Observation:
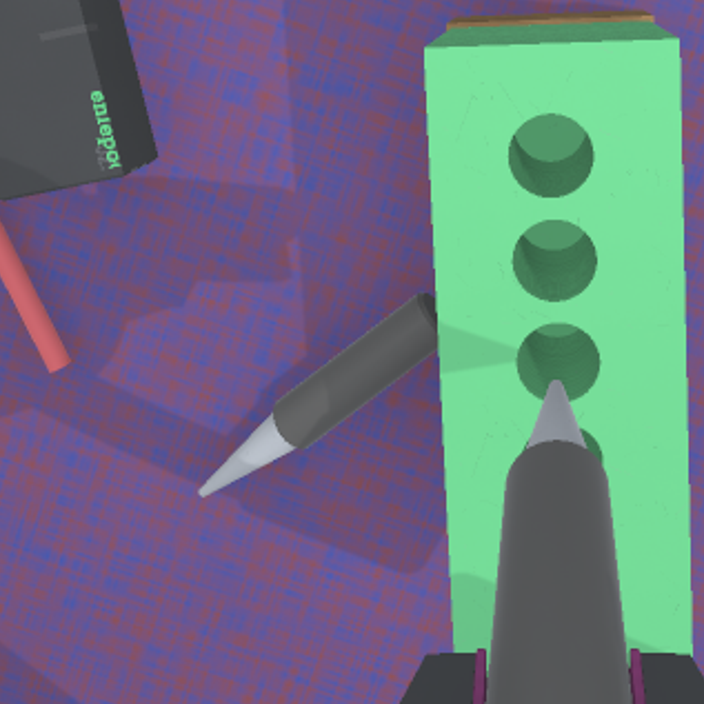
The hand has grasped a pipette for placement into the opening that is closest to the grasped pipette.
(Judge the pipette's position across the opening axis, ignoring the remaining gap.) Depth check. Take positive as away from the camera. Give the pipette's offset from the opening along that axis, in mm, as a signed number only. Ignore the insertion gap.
-0.9
